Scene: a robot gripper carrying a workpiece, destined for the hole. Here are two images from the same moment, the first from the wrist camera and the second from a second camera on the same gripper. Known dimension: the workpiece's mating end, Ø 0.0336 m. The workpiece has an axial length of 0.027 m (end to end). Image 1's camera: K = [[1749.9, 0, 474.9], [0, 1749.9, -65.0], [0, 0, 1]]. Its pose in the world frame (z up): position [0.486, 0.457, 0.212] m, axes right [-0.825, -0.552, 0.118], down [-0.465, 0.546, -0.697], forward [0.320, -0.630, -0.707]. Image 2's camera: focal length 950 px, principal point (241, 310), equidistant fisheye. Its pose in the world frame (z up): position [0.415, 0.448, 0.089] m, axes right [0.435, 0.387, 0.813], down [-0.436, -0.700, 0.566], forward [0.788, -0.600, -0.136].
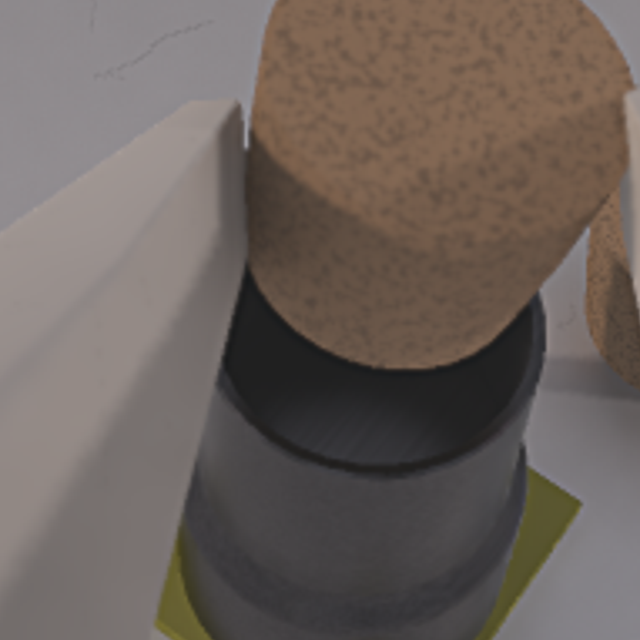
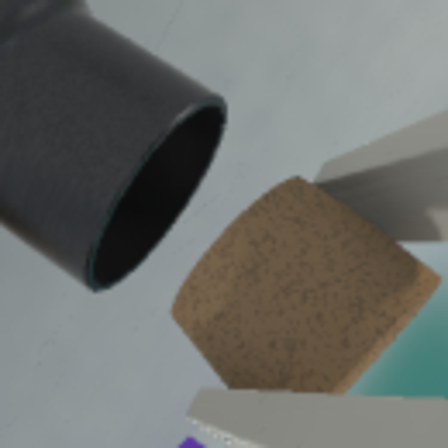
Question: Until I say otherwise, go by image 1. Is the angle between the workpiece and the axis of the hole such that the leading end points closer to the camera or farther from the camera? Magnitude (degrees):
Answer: Closer, 0.8°
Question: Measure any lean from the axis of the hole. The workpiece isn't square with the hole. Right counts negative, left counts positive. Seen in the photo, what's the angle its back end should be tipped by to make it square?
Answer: 8.6°
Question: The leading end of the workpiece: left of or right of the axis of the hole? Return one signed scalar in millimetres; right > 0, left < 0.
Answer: 0
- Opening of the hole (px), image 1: (375, 317)
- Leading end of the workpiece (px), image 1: (387, 237)
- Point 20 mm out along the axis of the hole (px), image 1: (391, 208)
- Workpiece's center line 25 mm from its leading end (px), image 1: (450, 86)
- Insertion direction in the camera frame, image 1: [-0.12, 0.70, 0.71]
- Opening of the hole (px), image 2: (160, 196)
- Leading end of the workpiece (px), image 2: (239, 249)
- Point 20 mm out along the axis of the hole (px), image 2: (262, 266)
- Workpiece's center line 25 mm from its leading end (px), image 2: (356, 358)
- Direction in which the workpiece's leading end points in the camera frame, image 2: [-0.72, -0.67, 0.18]
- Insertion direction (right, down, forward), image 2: [-0.81, -0.57, 0.14]
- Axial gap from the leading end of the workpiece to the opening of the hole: 16 mm
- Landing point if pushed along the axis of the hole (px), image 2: (160, 195)
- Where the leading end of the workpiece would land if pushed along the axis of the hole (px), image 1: (375, 320)
